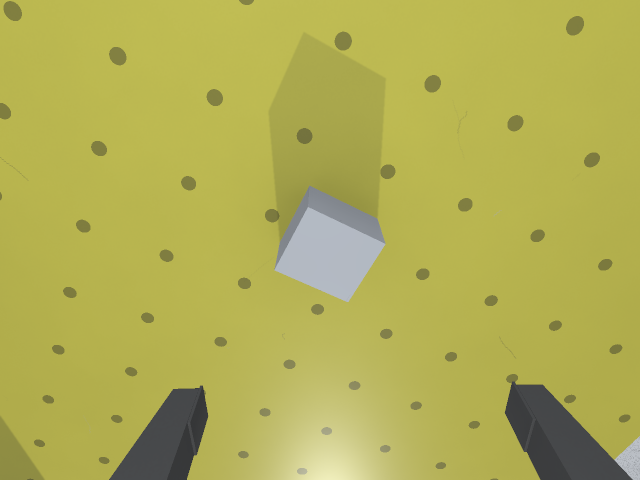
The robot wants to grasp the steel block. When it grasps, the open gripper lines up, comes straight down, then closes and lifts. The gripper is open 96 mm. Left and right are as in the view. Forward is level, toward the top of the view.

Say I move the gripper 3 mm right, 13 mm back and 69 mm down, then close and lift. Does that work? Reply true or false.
false

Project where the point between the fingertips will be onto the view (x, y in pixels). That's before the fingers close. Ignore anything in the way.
[349, 307]

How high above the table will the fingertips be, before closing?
8 mm

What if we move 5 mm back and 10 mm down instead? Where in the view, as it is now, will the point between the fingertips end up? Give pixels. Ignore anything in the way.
[353, 387]

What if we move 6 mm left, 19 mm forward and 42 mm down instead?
[333, 279]

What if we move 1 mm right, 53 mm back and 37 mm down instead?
[347, 422]

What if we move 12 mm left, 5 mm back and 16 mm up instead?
[319, 455]

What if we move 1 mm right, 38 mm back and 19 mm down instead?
[352, 433]

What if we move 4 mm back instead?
[356, 408]

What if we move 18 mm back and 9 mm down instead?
[352, 416]

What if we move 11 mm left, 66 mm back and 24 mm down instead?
[322, 468]
